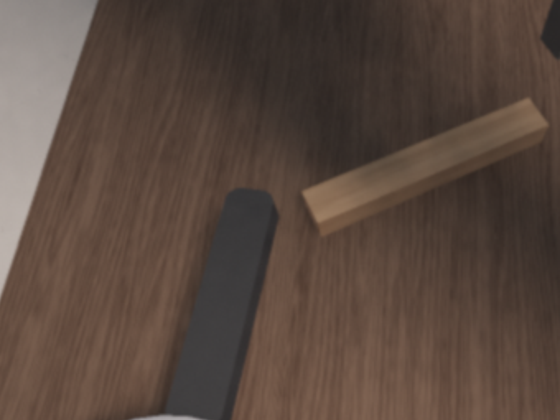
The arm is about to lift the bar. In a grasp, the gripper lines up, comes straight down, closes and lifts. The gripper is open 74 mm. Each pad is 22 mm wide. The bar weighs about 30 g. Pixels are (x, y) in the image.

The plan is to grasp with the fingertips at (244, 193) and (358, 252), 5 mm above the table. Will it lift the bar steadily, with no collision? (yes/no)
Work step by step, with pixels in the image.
Way in: clear.
The fingers overlap it by 11 mm from their tips.
They meet a corner or a slope.
That's too steep for friction to hold.
Answer: no
